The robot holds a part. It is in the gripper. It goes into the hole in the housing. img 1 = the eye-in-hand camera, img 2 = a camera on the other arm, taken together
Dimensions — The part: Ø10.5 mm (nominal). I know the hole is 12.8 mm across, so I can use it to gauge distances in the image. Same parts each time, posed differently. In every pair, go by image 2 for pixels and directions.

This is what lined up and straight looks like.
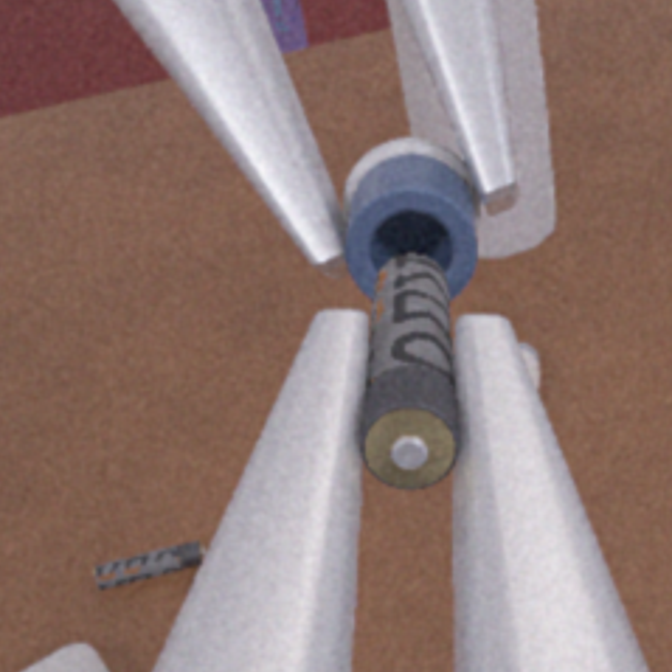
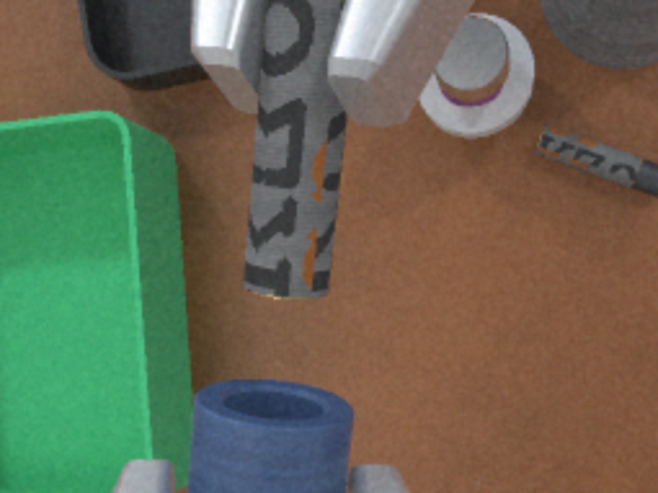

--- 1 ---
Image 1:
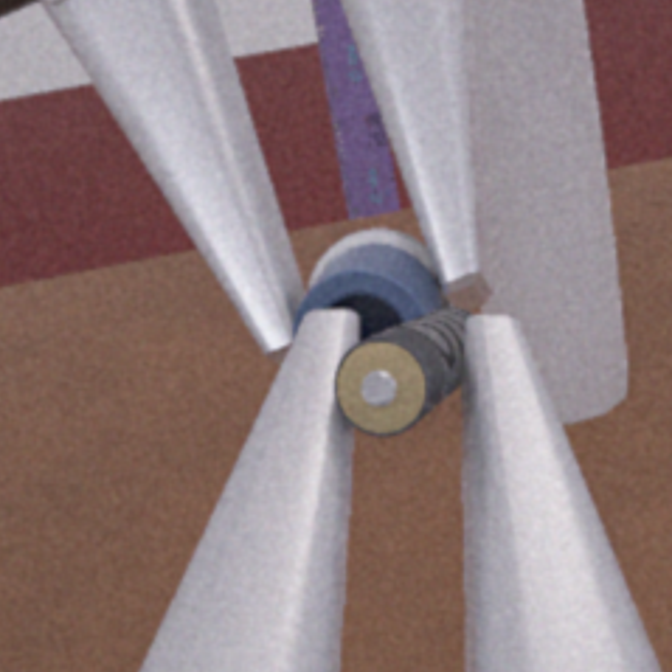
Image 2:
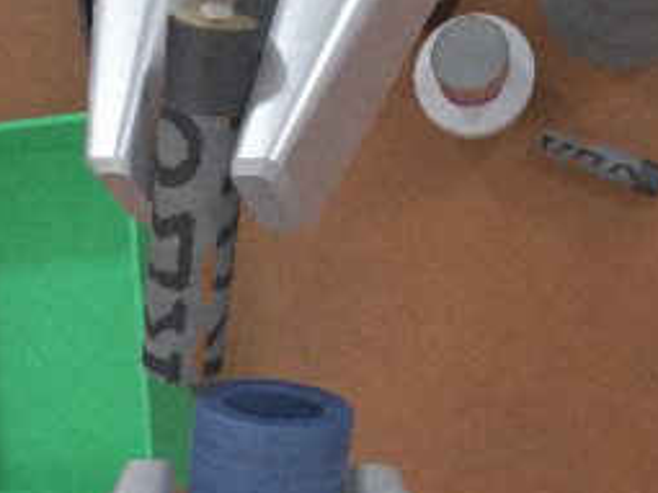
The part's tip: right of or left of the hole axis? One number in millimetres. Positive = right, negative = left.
-12.2
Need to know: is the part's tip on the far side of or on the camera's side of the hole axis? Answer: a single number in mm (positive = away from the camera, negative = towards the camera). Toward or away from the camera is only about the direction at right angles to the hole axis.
4.8
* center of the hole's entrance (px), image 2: [274, 401]
